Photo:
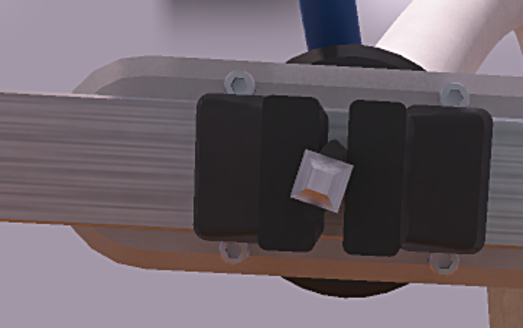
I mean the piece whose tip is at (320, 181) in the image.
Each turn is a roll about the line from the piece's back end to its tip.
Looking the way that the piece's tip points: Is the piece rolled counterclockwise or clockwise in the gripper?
counterclockwise
